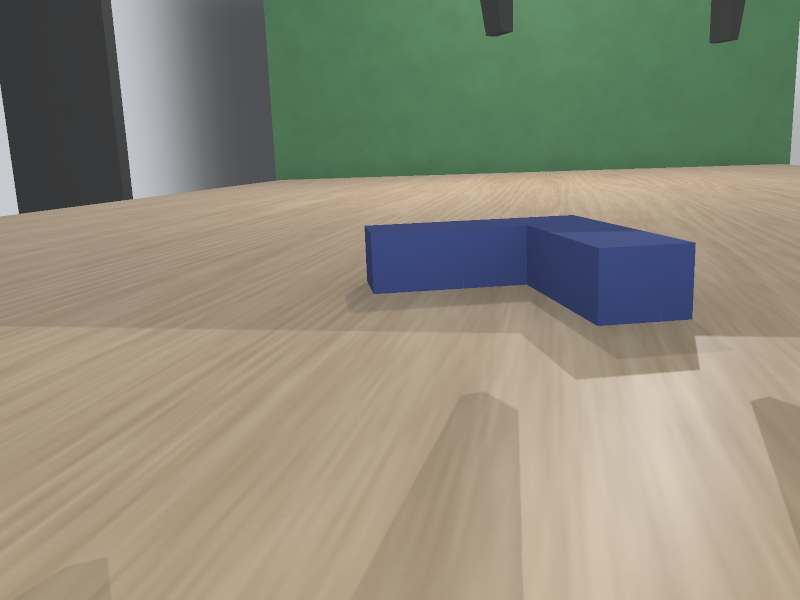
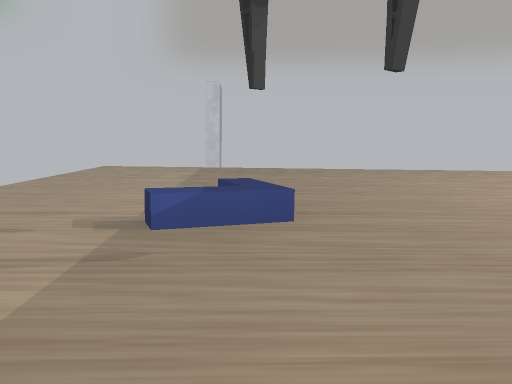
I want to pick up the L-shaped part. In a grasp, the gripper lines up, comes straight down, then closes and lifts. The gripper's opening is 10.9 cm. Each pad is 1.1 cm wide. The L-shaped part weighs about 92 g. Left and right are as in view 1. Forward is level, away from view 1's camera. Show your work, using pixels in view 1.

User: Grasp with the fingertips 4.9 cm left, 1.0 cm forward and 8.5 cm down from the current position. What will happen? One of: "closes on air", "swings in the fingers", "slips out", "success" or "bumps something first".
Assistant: Open fingertips: [383, 261] and [596, 239]
Their height above the table: 0.7 cm
Way in: a finger hits the L-shaped part at [381, 225].
Answer: bumps something first
